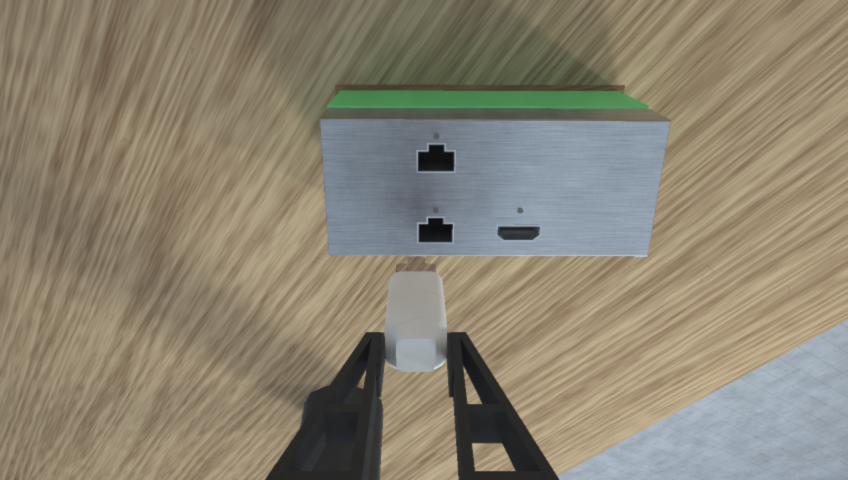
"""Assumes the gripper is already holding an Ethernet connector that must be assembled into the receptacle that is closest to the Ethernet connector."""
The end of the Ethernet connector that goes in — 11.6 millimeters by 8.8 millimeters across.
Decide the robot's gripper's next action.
Swing the Ethernet connector's back end 3 deg away from the viewer, pivoting on its tip. Shift the Ethernet connector 6.4 mm to the right and 2.5 mm toward the viewer. Then push it straight in.
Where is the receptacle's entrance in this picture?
[435, 233]
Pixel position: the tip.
[416, 273]
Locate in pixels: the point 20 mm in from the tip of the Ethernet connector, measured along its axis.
[415, 302]
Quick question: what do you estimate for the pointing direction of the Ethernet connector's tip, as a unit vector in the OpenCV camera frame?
[-0.01, -0.34, 0.94]
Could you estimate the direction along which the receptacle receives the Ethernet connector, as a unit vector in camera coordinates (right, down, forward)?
[0.00, -0.40, 0.92]
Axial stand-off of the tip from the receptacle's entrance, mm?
25.8 mm
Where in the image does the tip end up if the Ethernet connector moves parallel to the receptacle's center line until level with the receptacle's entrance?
[416, 239]
